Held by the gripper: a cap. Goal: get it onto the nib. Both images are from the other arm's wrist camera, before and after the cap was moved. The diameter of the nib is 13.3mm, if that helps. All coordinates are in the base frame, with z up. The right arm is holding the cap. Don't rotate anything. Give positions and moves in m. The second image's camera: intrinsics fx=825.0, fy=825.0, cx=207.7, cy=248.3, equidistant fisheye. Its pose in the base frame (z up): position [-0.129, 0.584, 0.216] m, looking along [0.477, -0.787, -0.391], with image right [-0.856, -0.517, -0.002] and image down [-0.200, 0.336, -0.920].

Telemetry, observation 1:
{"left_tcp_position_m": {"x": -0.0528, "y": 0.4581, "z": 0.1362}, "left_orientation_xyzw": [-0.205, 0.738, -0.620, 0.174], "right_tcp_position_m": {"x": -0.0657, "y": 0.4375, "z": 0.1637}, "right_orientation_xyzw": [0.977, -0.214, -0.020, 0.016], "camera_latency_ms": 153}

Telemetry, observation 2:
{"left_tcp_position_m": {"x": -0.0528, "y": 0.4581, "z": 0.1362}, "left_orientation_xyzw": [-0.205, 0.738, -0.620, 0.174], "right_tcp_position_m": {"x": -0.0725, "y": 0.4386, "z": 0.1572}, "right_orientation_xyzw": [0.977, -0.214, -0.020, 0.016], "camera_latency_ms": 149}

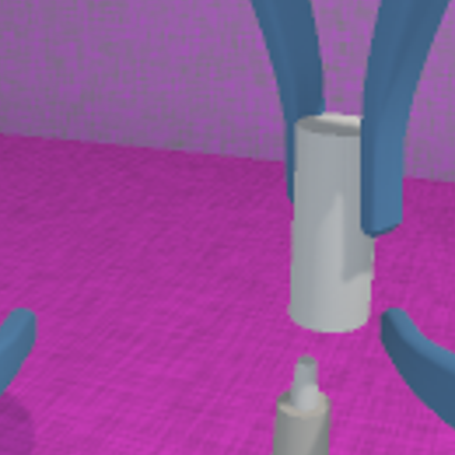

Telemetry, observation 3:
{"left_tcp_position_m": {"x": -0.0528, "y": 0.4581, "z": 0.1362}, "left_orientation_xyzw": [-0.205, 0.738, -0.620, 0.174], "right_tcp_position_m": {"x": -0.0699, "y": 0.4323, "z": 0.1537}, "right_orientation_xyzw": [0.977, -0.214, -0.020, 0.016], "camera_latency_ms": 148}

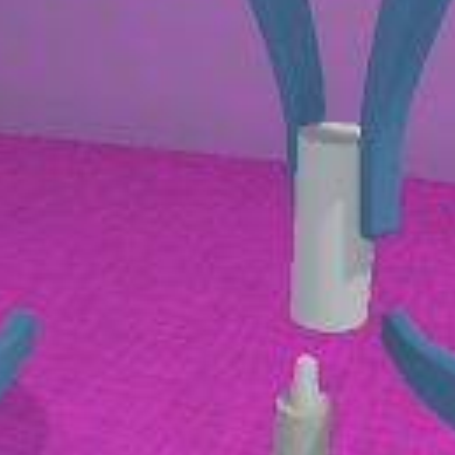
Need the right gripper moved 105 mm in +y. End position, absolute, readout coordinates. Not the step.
{"x": -0.0699, "y": 0.5373, "z": 0.1537}
